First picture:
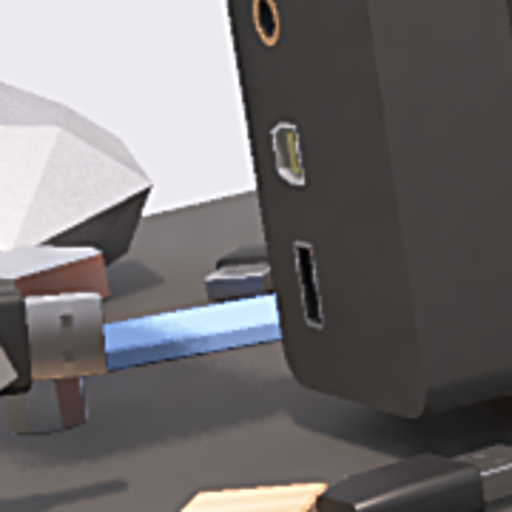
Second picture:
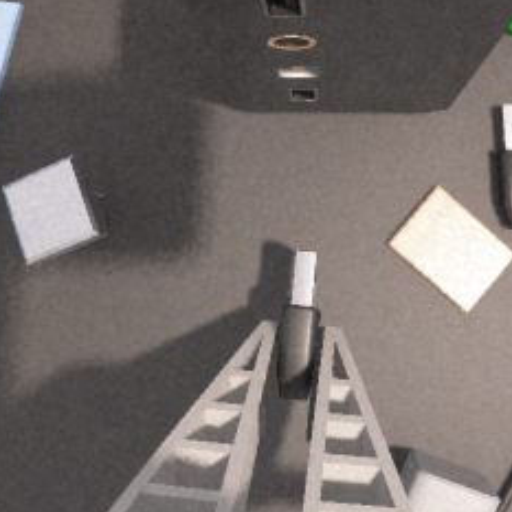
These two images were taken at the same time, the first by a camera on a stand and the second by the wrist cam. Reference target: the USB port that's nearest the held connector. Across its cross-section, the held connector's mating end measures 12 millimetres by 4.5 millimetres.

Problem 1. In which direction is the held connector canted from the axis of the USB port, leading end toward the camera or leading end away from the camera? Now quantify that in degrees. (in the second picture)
away, 6°
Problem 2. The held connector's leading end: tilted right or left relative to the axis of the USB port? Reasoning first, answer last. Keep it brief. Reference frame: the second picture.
Leading end at (307, 253)
30 mm back along its center line: (295, 388)
If it were straight, that would be at (307, 387)
The difference has a component of 12.1 px left
At about 4.46 px/mm, that's 12.1 / 4.46 = 2.7 mm
Its rear end leans asin(2.7 / 30) = 5° that way, so its leading end points right
Answer: right
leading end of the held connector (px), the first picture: (100, 333)
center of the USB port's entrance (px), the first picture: (309, 284)
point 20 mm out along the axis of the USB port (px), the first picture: (193, 311)
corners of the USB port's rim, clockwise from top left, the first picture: (295, 245), (309, 247), (322, 324), (308, 321)
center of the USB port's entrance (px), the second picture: (303, 95)
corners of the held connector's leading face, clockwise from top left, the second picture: (296, 249), (316, 251), (318, 257), (298, 256)
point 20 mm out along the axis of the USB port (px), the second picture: (302, 182)
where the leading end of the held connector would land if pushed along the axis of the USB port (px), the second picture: (308, 95)
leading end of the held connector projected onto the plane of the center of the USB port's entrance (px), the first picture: (312, 285)
